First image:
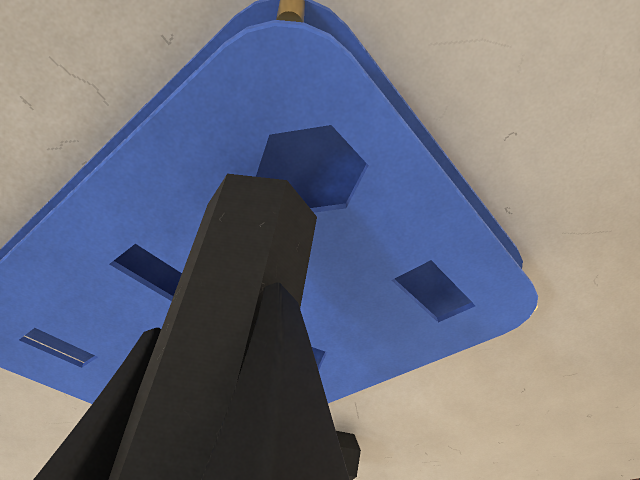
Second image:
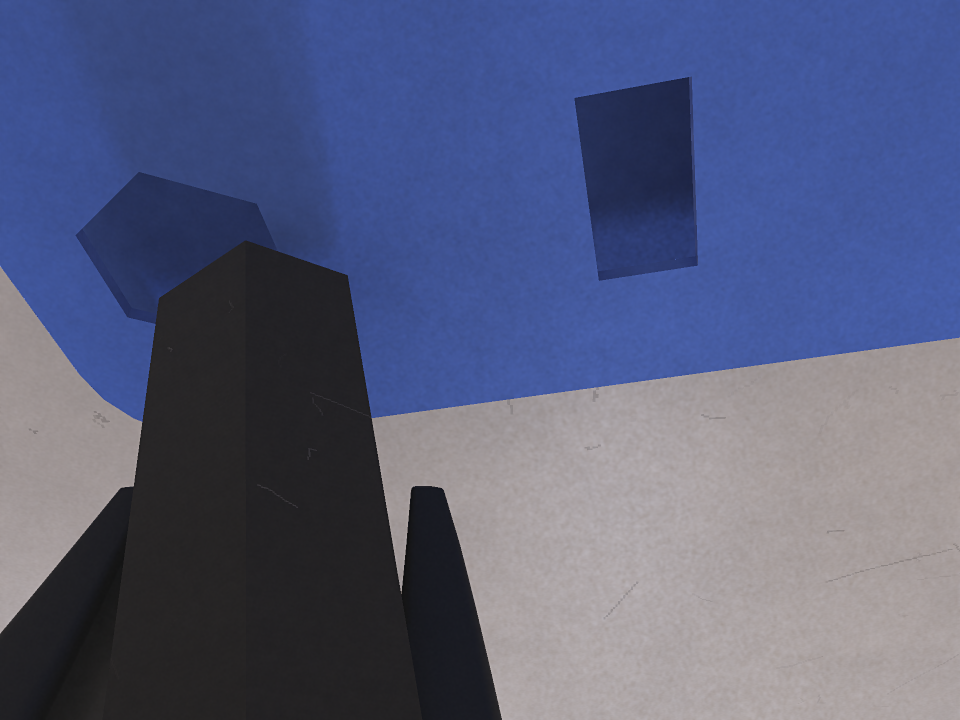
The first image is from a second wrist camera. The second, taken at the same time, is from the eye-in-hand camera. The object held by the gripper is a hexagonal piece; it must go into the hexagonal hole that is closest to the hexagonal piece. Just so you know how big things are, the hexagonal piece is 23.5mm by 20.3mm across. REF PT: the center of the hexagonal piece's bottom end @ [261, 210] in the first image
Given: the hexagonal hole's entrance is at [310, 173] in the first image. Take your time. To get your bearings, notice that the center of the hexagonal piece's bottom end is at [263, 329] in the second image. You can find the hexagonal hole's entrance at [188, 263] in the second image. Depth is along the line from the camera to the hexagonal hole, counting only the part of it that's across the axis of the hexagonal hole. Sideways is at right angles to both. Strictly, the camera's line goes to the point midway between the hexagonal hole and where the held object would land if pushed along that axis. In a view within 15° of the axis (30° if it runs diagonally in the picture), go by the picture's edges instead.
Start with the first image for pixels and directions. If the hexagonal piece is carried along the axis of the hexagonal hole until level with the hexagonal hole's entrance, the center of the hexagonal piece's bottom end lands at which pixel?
[265, 184]

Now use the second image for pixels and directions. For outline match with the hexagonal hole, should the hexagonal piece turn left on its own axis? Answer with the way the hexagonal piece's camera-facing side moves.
yes

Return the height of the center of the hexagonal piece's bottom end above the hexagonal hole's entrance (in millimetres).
9.1

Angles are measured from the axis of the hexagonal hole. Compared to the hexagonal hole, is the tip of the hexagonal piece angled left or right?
Left.

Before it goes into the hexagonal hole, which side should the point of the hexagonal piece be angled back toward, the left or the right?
It should be angled back toward the right.

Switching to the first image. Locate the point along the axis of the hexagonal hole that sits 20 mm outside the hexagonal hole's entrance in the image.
[308, 236]

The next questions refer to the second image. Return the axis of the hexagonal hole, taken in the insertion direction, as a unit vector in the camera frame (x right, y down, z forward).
[0.00, -0.69, 0.72]

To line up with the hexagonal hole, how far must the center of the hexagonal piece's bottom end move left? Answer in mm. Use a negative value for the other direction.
10.3

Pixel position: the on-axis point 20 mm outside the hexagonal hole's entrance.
[141, 382]

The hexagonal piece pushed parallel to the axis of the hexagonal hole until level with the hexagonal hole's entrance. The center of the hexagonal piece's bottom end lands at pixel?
[277, 279]

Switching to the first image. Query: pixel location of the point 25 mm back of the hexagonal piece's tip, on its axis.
[232, 317]

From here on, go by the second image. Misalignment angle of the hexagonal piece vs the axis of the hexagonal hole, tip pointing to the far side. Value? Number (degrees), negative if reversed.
10

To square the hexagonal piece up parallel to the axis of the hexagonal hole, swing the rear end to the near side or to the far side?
far side

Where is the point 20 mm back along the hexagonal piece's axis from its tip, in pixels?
[267, 450]

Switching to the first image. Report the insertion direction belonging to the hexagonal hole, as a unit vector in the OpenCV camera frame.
[0.00, -0.69, 0.72]
